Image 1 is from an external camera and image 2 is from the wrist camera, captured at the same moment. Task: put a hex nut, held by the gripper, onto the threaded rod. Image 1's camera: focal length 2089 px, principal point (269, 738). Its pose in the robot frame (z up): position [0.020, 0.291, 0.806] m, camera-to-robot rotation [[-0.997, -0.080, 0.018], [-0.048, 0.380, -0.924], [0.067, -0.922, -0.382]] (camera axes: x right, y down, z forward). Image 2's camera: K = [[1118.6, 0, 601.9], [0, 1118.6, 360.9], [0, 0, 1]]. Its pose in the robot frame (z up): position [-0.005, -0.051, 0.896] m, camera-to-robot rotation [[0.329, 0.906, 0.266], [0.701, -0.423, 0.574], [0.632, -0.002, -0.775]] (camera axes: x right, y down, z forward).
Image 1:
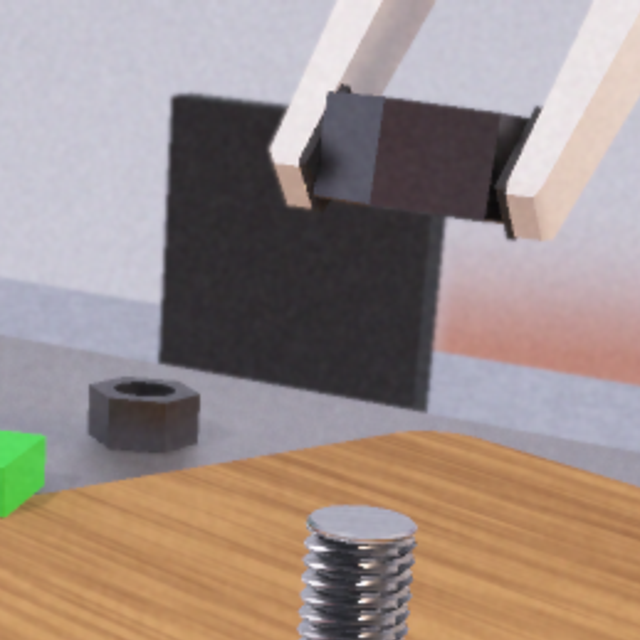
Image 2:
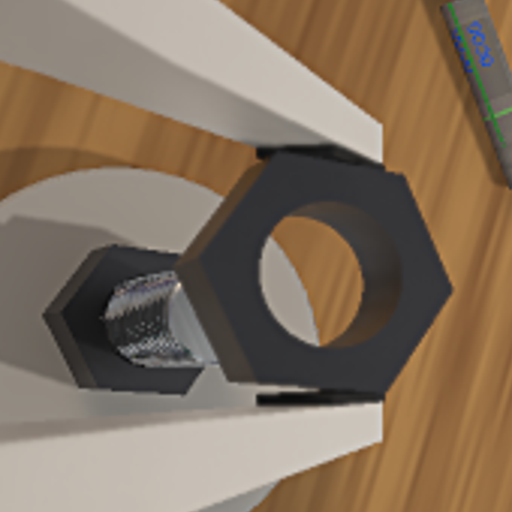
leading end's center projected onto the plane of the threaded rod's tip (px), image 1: (394, 514)
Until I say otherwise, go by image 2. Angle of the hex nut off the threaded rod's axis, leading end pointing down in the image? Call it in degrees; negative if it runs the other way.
1
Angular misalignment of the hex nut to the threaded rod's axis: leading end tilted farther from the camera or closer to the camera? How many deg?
farther, 7 degrees
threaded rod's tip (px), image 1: (362, 520)
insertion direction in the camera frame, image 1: [-0.07, 0.92, 0.38]
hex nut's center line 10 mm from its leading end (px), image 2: (323, 277)
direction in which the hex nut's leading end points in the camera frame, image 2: [-0.53, 0.01, 0.85]
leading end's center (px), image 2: (298, 283)
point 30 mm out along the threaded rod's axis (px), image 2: (301, 307)
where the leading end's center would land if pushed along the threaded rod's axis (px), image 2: (181, 298)
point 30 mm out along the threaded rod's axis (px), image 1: (381, 305)
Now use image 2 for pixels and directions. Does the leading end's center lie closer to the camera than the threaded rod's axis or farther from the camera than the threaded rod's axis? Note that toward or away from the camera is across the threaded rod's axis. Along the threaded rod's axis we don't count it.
closer
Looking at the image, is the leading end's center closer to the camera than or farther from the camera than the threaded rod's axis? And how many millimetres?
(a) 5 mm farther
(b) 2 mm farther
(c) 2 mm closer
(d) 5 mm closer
d
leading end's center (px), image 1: (422, 211)
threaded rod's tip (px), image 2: (219, 314)
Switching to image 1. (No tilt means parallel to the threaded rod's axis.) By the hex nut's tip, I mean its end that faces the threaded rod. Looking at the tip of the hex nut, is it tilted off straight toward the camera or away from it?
Toward
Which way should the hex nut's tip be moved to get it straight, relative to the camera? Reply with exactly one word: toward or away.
away
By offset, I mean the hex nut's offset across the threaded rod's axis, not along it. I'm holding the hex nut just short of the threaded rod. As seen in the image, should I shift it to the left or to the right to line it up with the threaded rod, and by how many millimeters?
To the left, 4 mm
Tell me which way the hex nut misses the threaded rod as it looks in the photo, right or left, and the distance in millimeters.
Right, 4 millimeters
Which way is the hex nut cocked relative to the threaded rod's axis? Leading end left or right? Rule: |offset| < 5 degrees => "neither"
neither
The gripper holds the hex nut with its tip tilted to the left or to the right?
The tip is tilted to the left.
